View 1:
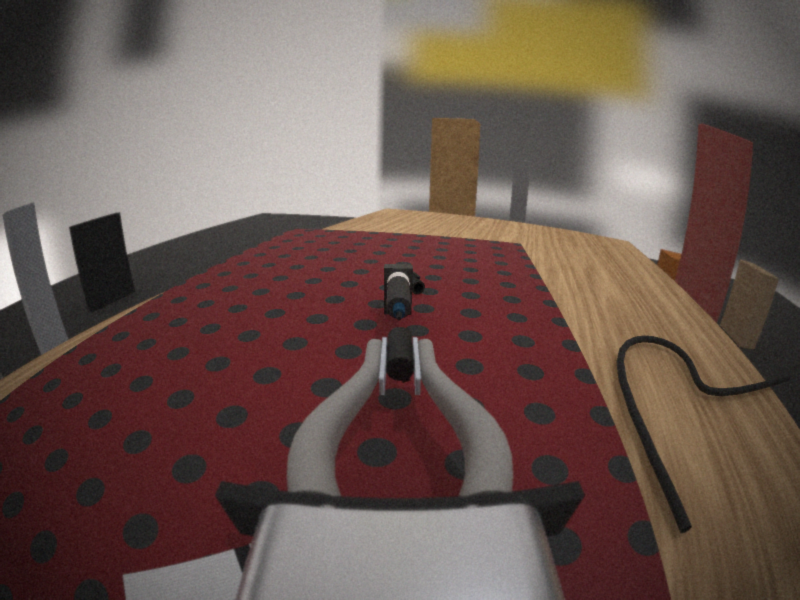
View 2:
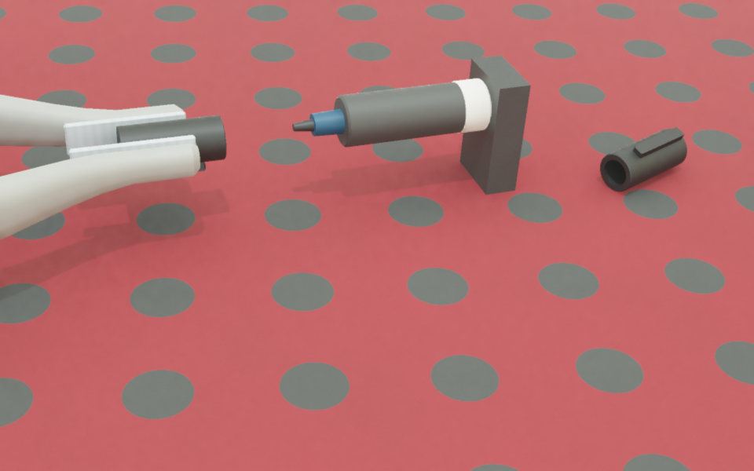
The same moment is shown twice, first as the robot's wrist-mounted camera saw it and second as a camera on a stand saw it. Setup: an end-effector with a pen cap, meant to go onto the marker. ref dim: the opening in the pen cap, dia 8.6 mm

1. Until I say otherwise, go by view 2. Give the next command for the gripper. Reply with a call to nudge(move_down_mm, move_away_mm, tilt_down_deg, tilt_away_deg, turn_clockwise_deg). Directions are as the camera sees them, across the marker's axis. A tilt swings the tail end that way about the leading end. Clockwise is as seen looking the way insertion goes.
nudge(-0.3, 0.0, 0, -1, 0)

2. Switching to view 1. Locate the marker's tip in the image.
(399, 318)

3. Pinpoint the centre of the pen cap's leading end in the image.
(399, 337)

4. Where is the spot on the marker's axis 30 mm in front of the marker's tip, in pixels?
(399, 346)

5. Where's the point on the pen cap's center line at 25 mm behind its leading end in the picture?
(399, 365)

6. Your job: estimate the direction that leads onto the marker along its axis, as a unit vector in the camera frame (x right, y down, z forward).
[-0.01, -0.40, 0.92]

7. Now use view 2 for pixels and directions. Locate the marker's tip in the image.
(293, 127)

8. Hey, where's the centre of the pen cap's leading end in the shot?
(222, 137)

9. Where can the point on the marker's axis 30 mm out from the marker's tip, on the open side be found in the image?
(188, 140)

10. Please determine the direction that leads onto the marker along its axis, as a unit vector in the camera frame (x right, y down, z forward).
[0.94, -0.15, 0.30]

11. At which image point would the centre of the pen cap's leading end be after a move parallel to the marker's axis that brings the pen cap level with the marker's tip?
(293, 128)

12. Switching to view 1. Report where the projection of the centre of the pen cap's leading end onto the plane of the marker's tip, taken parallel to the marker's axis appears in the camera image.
(399, 319)
